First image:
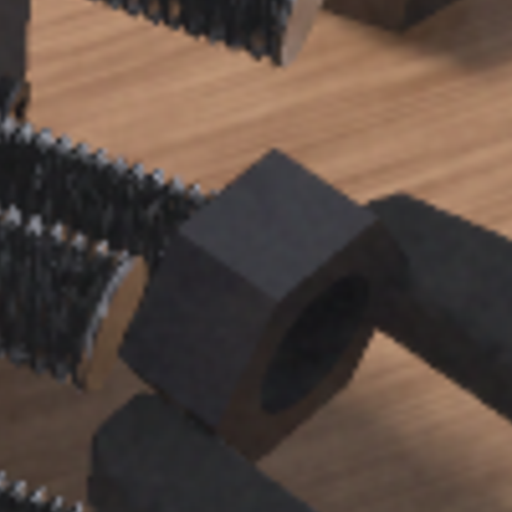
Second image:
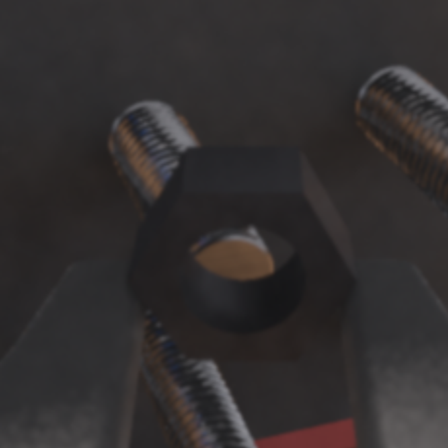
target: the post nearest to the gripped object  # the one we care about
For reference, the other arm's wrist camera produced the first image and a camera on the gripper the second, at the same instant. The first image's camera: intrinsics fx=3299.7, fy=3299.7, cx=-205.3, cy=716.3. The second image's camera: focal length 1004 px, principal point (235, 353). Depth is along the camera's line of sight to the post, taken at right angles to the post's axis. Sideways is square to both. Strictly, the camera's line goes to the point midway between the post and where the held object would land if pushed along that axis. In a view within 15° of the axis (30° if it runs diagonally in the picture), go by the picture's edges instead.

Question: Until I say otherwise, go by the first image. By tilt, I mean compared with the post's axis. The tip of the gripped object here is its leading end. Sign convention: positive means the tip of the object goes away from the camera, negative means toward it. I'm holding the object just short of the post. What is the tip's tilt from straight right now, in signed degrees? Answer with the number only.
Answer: 12.1
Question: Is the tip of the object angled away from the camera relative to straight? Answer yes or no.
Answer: yes
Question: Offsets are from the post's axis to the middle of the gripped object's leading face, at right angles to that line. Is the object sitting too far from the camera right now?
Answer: No
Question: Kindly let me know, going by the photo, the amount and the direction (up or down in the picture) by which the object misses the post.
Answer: Up, 4.3 mm
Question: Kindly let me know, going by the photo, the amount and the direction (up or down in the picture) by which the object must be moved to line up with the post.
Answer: Down, 4.3 mm
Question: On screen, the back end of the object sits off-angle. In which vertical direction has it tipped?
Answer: Down
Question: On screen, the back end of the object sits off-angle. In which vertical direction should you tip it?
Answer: Up
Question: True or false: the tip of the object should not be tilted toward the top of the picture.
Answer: True
